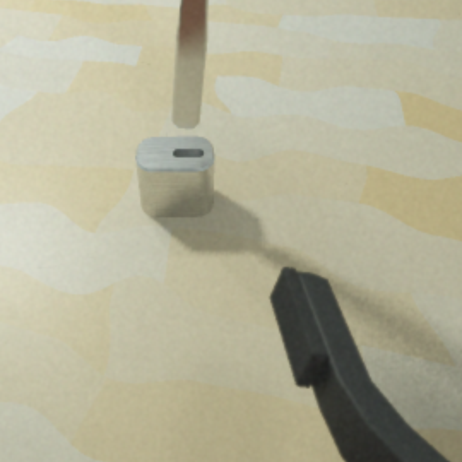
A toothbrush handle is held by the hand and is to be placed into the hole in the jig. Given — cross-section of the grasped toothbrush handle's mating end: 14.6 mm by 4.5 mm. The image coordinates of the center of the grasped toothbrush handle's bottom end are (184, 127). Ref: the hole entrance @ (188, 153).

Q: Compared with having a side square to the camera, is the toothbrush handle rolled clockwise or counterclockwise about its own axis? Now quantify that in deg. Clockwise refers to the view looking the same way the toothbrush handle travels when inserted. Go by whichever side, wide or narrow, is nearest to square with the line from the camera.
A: Counterclockwise, 2°

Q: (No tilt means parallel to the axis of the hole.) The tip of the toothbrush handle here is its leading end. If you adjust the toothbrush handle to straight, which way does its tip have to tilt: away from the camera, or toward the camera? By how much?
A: Away from the camera, 4 degrees

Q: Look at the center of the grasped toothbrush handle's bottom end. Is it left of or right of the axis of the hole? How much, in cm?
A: Left, 0.1 cm

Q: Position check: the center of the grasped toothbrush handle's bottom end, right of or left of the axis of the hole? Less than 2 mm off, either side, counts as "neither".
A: neither

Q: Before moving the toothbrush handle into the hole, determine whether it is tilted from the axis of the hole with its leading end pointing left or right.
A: Left

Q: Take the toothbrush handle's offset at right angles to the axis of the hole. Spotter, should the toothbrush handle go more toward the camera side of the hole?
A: Yes

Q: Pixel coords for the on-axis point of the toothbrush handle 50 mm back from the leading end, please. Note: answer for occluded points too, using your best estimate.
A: (191, 42)

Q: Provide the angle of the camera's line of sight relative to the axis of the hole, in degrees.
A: 44°

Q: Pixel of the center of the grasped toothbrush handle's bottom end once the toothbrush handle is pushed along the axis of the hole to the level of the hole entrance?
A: (185, 150)
